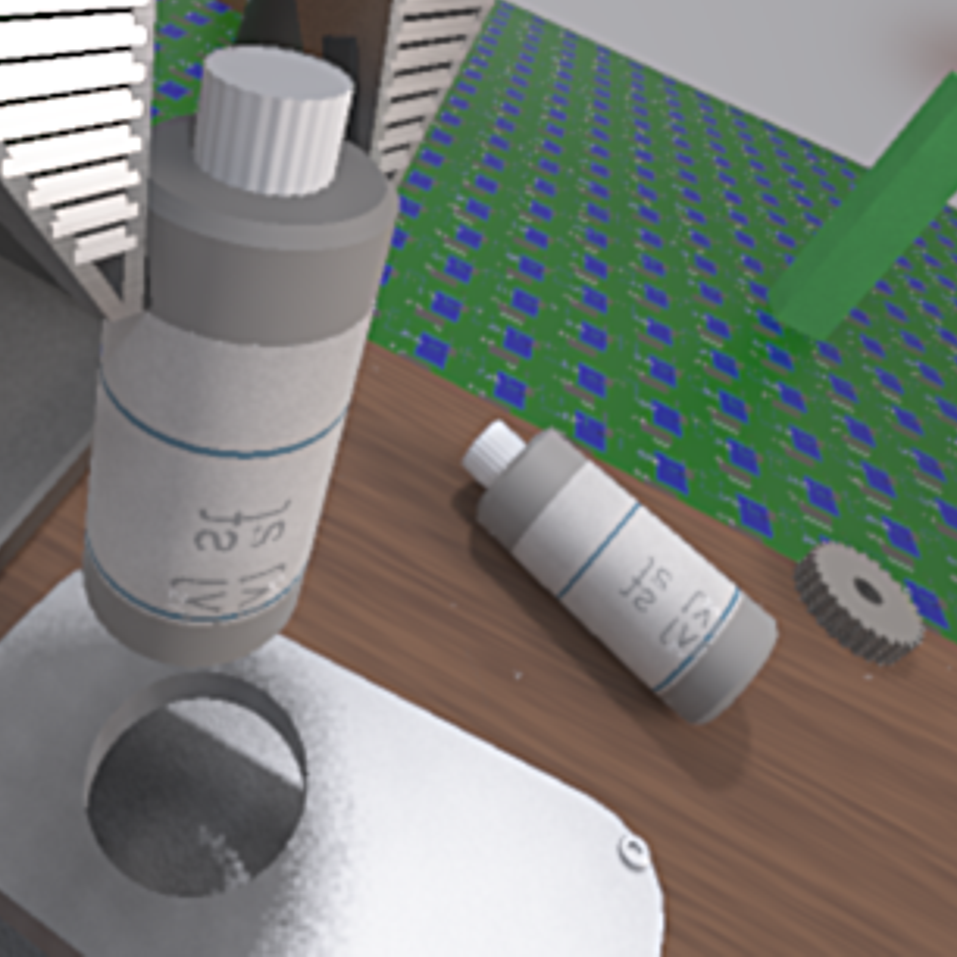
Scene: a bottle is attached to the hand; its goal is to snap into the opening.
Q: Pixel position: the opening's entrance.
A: (198, 771)

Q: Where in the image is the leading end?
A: (192, 573)

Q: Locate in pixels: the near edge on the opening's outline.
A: (193, 897)

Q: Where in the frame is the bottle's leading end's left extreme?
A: (95, 566)

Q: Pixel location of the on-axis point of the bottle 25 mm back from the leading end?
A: (211, 462)

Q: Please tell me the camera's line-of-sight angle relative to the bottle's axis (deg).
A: 39

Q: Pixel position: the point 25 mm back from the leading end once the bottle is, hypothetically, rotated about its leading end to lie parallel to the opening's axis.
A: (197, 453)

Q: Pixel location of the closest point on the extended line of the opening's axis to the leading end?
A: (205, 643)

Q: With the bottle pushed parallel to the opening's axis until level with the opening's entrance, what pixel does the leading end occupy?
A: (186, 697)

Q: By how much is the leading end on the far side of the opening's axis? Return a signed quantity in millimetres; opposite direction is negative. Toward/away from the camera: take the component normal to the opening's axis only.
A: 13

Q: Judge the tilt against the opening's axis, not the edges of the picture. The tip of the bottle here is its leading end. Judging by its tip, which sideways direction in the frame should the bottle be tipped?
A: Right

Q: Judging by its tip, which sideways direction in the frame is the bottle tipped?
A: Left

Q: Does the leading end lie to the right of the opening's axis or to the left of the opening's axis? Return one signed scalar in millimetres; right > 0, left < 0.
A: -3

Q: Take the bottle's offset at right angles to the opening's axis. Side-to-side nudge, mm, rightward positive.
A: 3 mm

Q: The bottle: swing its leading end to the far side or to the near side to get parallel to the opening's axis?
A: near side
